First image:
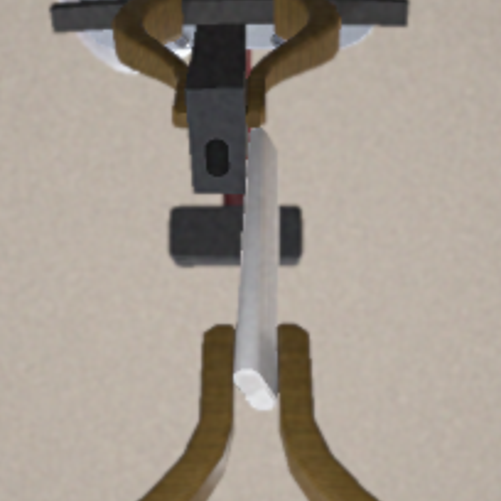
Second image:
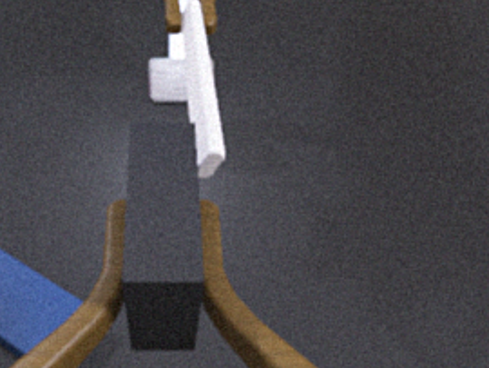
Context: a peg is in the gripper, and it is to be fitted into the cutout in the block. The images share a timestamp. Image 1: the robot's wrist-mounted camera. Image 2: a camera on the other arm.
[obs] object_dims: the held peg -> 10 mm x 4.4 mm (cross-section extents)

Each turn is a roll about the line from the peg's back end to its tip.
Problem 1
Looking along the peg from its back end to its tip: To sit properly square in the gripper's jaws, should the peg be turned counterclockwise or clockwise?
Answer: clockwise
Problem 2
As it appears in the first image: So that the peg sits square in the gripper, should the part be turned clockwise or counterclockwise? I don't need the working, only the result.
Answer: clockwise
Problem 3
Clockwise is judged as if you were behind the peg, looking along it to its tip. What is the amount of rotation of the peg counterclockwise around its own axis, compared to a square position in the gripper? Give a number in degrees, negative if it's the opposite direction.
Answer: 26.5
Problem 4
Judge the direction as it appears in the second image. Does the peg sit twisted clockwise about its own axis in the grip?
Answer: yes
